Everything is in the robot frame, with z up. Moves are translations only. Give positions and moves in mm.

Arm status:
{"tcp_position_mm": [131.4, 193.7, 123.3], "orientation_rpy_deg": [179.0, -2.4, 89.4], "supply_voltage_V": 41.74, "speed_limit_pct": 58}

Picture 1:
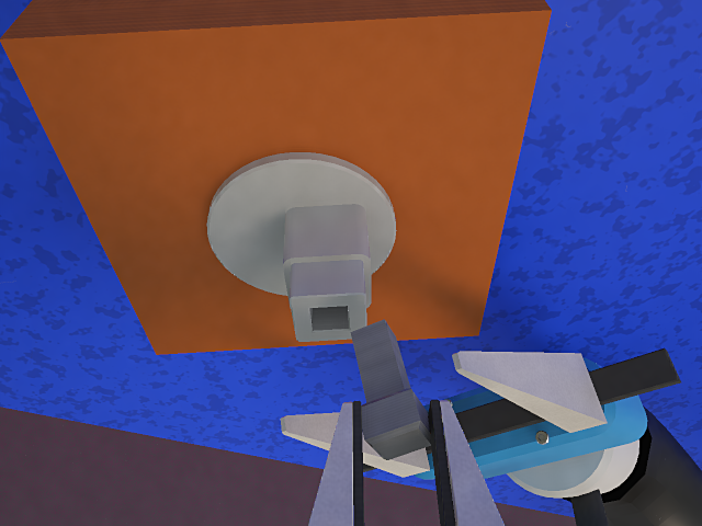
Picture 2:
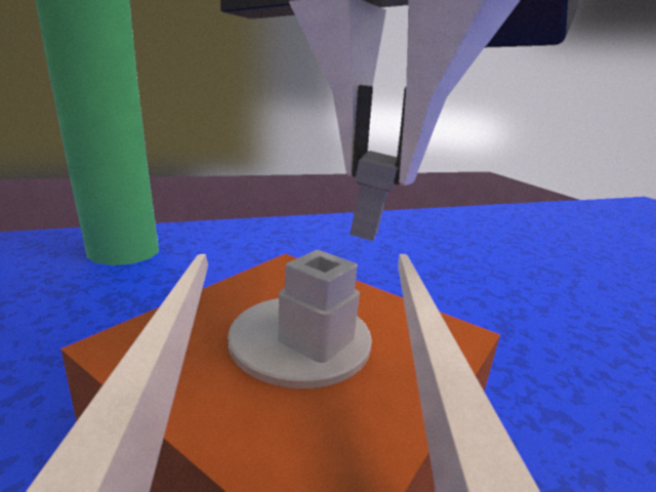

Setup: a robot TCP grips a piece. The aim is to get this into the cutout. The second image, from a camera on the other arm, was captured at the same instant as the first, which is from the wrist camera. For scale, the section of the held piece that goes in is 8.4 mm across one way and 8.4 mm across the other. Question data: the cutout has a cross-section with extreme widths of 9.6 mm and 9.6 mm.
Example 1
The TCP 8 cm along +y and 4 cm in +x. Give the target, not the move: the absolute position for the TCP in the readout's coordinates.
[171.4, 273.7, 123.3]

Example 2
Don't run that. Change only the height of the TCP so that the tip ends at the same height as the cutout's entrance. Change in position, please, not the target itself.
[0.0, 0.0, -12.1]
